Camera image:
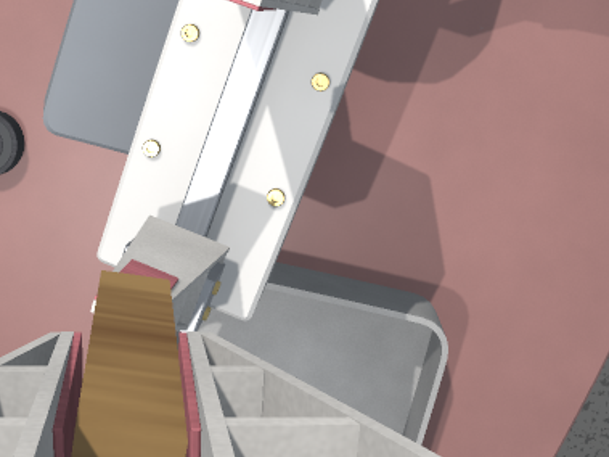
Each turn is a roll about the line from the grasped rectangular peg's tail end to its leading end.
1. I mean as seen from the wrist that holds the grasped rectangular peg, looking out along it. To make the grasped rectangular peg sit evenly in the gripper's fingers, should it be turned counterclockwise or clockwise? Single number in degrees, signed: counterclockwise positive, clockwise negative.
8
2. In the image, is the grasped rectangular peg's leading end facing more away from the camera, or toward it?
Away
